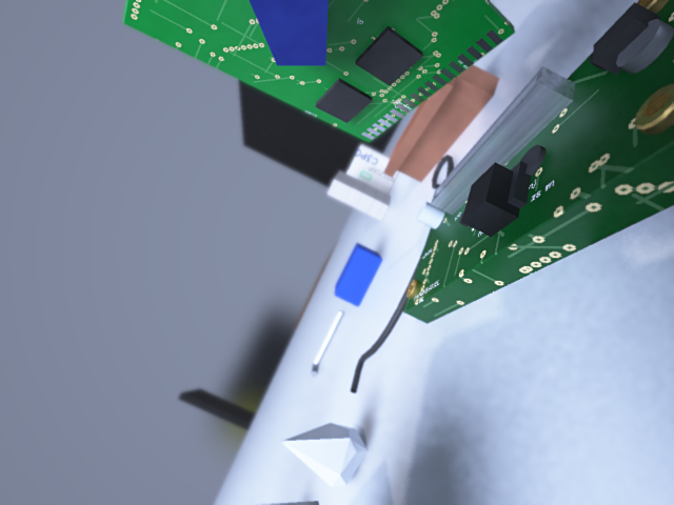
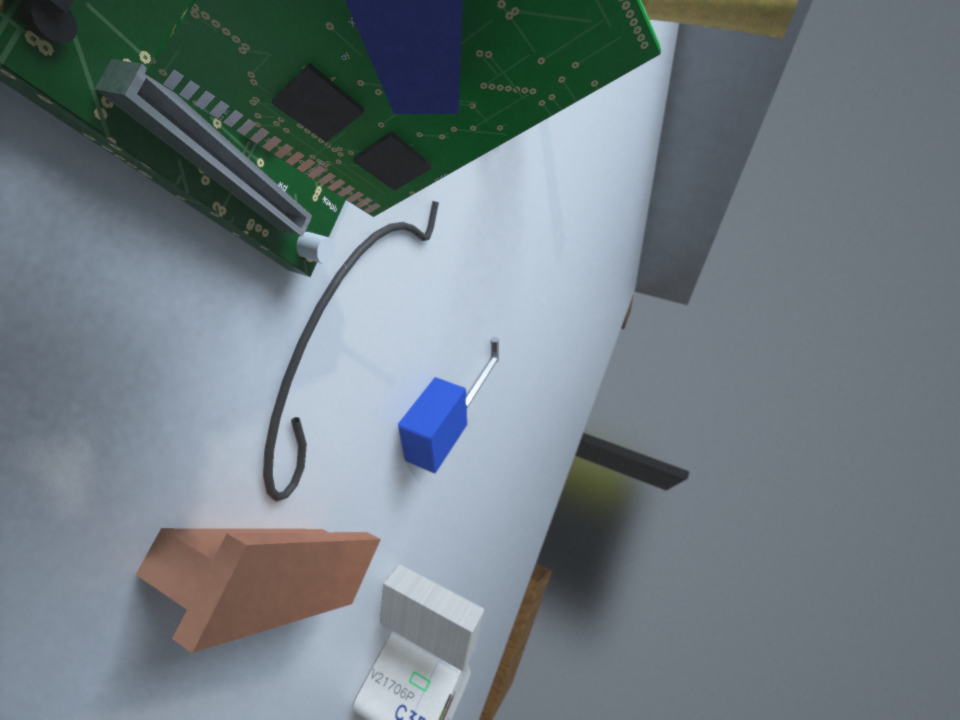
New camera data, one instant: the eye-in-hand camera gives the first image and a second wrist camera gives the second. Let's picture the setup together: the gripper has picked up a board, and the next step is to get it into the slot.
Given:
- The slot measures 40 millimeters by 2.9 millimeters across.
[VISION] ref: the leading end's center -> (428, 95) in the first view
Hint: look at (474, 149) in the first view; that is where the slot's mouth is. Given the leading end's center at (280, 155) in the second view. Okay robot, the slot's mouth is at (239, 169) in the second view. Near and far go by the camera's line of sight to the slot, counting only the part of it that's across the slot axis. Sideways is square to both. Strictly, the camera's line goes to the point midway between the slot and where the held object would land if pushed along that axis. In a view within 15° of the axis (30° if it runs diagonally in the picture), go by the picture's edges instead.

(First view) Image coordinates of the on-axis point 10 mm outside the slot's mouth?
(437, 130)

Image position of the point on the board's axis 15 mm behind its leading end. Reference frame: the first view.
(376, 60)

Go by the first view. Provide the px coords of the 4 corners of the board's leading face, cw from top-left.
(369, 137), (513, 26), (515, 33), (369, 142)

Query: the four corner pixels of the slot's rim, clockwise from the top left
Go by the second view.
(146, 77), (306, 217), (301, 229), (136, 94)

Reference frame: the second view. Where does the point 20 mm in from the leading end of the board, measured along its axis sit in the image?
(360, 90)

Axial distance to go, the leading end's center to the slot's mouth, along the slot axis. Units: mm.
16 mm

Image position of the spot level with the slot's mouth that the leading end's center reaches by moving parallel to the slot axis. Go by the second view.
(210, 140)

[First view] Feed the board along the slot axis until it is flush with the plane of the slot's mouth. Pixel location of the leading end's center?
(493, 129)

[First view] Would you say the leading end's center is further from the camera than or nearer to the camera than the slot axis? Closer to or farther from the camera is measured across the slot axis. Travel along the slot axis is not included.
nearer

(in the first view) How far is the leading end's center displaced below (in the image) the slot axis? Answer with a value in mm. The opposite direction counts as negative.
-5

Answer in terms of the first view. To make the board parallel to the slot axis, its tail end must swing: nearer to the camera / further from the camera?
further

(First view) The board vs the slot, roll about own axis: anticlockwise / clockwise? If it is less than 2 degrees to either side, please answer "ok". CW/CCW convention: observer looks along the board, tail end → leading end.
ok
